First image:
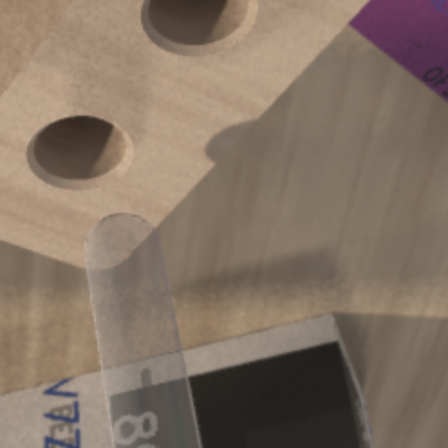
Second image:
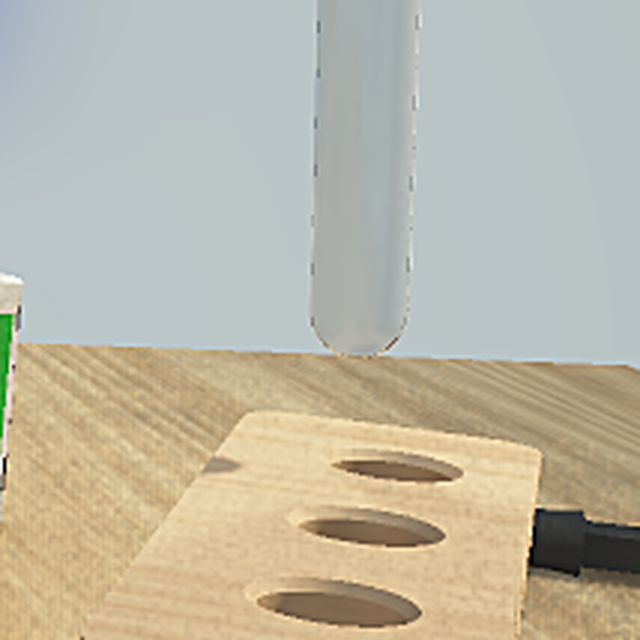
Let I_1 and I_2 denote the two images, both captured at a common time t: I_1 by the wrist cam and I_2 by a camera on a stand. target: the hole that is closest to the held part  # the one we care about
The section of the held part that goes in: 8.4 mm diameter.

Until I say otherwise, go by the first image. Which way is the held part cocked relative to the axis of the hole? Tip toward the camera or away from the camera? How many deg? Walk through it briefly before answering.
Tip at (118, 221)
20 mm back along its center line: (145, 377)
If it were straight, that would be at (130, 374)
The difference has a component of 4.8 px away from the camera
At about 5.87 px/mm, that's 4.8 / 5.87 = 0.8 mm
Its rear end leans asin(0.8 / 20) = 2° that way, so its tip points toward the camera
=> 2° toward
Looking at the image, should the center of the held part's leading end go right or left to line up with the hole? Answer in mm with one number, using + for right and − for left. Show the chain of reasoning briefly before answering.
Tip at (118, 221), hole at (80, 153)
Gap along the axis ≈ 9.1 mm
Pushed straight in, it lands at (112, 161)
Its miss has a component of 32.2 px right
Scale that way ≈ 8.81 px/mm
Offset = 32.2 / 8.81 = 3.7 mm
=> -3.7
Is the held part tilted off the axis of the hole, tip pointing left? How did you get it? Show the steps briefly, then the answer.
Tip at (118, 221)
20 mm back along its center line: (145, 377)
If it were straight, that would be at (130, 374)
The difference has a component of 14.2 px right
At about 10.07 px/mm, that's 14.2 / 10.07 = 1.4 mm
Its rear end leans asin(1.4 / 20) = 4° that way, so its tip points left
=> Yes
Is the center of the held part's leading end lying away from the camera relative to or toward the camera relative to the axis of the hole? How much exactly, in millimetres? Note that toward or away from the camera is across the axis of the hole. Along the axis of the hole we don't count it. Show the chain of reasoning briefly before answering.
The first image: tip at (118, 221), hole at (80, 153)
The second image: tip at (357, 357), hole at (391, 465)
Let g be the gap along the axis, d the offset away from the first image's camera, and s the offset to the right in the first image
s ≈ 3.6 mm
In the first image it looks 7.6 mm out along the axis: 0.72 g + 0.69 d - 0.01 s = 7.6
In the second image it looks 8.8 mm out along the axis: 0.98 g + 0.18 d - 0.11 s = 8.8
Solving: g = 9.1 mm, d = 1.6 mm
=> 1.6 mm away
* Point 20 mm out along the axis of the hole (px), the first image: (88, 294)
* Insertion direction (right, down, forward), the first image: [-0.05, -0.69, 0.72]
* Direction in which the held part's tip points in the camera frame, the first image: [-0.13, -0.71, 0.69]
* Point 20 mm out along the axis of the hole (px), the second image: (419, 236)
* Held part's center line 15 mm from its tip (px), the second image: (363, 183)
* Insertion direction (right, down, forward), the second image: [-0.07, 0.98, 0.20]
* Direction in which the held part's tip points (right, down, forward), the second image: [0.01, 0.98, 0.18]
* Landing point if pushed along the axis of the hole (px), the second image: (344, 460)
